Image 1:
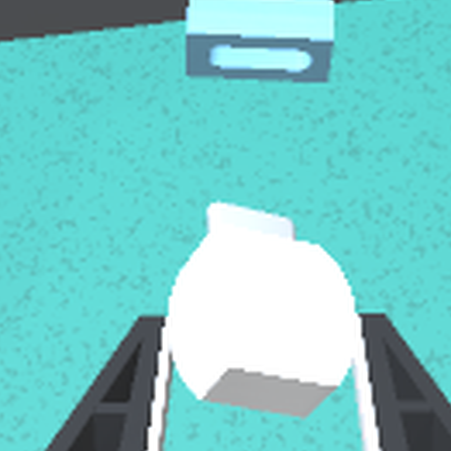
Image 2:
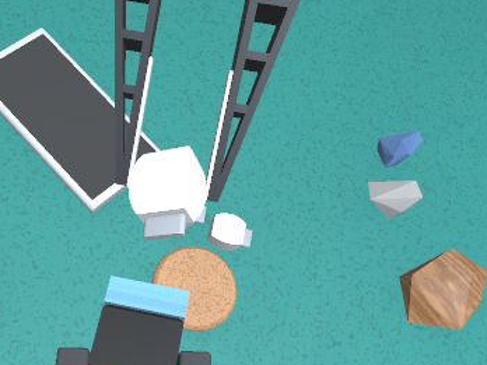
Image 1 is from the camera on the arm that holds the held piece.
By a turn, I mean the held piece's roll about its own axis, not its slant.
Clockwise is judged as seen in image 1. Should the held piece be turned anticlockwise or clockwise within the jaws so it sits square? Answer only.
Anticlockwise
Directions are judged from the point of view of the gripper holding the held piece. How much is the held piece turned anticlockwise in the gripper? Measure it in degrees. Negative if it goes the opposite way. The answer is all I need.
-27
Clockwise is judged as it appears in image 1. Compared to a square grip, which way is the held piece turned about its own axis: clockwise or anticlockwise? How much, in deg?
Clockwise, 27 degrees
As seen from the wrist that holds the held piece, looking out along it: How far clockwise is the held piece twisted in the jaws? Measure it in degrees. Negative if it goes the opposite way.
27
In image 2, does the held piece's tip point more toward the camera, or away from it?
Toward
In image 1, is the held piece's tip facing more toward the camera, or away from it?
Away
